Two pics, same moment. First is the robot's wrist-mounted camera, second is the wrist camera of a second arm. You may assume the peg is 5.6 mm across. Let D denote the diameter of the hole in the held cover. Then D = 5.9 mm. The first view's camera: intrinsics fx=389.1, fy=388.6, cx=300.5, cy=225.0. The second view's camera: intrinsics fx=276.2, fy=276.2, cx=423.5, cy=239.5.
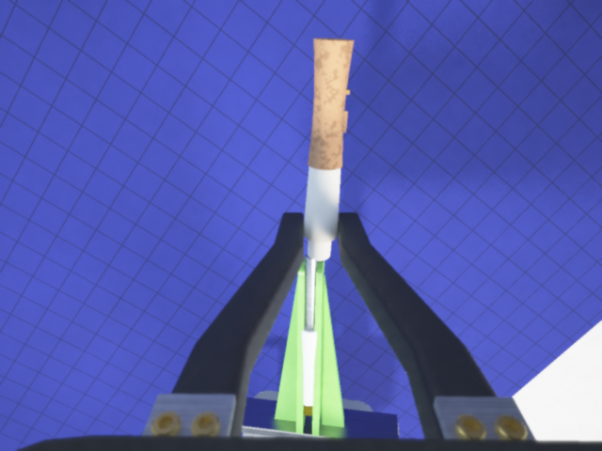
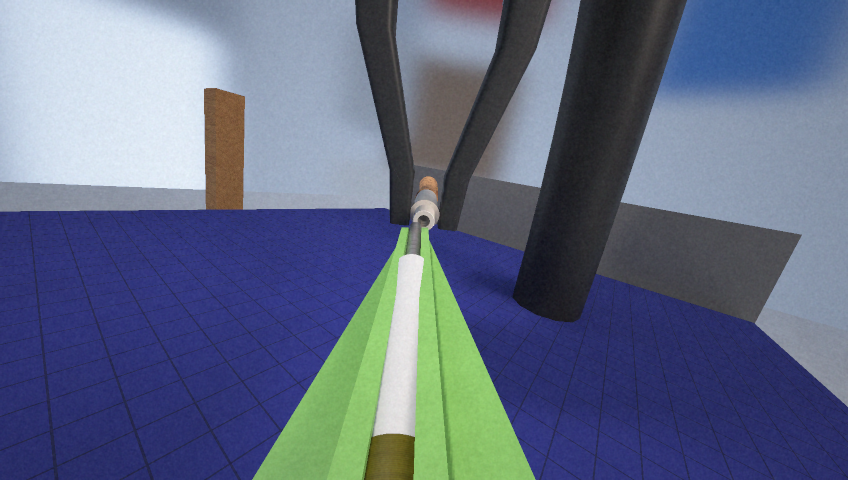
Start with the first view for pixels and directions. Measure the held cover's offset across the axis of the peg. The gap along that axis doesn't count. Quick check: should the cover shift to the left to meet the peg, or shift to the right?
It should shift to the left.
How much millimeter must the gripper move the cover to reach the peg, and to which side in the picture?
3.5 mm to the left
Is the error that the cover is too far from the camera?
No
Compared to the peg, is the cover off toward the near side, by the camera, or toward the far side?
Toward the near side, 2.6 mm.
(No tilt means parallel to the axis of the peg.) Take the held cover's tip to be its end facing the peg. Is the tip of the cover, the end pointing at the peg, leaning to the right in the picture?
No
